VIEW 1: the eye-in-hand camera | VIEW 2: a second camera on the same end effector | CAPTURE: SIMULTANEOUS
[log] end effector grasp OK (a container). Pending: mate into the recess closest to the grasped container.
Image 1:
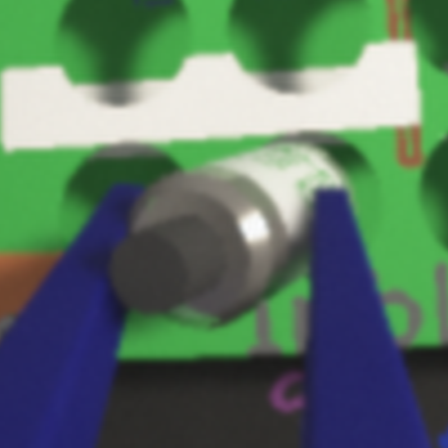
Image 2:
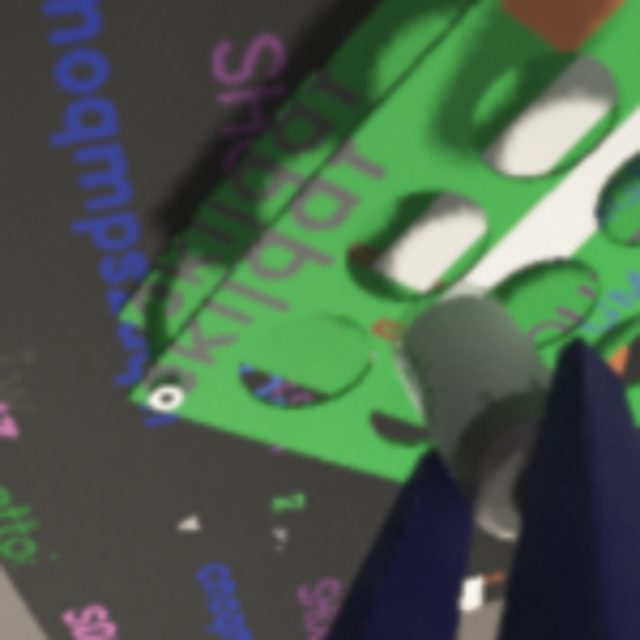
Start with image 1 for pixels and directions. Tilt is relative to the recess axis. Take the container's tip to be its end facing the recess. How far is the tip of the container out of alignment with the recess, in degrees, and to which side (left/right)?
13 degrees, right

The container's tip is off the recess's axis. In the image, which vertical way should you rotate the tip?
Down
